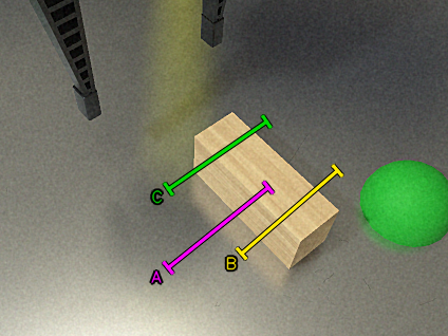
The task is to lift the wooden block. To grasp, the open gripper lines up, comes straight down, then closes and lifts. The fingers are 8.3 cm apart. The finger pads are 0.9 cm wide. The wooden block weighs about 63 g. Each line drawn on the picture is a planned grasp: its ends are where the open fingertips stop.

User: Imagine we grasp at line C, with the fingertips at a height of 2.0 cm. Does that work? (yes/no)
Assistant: yes
